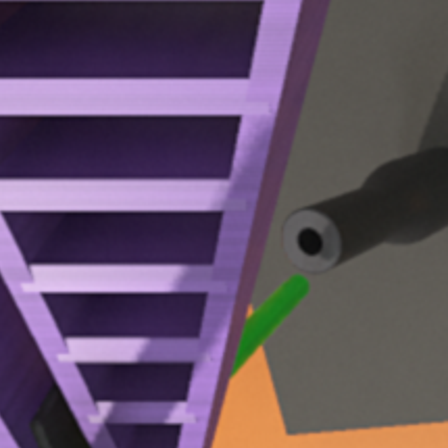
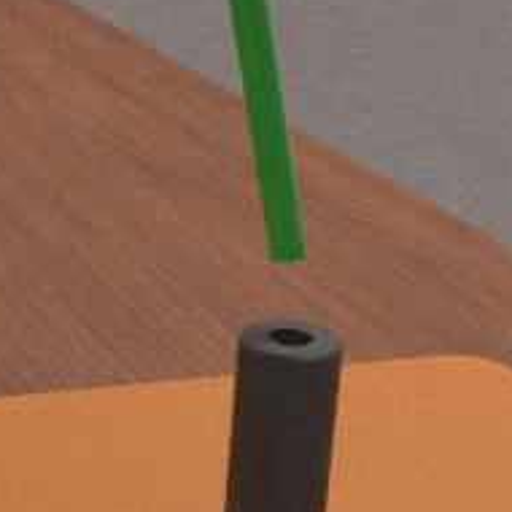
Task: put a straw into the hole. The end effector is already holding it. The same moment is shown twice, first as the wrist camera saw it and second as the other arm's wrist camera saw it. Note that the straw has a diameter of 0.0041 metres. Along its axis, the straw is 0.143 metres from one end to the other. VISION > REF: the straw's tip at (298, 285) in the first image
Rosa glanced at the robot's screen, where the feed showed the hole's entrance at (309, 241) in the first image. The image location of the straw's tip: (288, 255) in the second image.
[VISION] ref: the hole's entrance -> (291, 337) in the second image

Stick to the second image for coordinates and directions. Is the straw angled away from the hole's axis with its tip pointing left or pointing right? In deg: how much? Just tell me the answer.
right, 13°
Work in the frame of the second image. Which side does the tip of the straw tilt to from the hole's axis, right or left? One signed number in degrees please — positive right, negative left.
13
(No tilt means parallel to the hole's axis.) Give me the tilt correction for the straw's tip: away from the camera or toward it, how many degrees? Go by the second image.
Toward the camera, 2°
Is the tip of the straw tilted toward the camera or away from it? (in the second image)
away
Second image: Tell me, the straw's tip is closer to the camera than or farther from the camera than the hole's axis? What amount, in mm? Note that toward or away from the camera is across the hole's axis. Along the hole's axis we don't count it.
farther, 6.3 mm
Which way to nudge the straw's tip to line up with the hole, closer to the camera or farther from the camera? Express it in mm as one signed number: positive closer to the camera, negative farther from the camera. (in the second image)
6.3
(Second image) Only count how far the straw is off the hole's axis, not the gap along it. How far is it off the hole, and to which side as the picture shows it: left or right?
1.1 mm to the left
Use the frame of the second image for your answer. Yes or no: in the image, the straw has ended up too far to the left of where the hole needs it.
Yes
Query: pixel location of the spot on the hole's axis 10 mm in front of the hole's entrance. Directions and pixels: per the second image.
(298, 251)
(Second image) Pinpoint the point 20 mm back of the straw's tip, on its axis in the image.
(261, 84)
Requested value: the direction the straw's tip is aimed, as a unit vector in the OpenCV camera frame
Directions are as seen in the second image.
[0.18, 0.89, 0.41]
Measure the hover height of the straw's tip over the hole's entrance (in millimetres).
7.3 mm
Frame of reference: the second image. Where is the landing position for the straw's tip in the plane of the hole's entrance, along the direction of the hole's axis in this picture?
(283, 316)
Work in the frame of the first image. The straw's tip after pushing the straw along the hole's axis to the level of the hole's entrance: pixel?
(315, 277)
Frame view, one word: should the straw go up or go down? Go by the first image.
up
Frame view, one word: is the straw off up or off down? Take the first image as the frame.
down
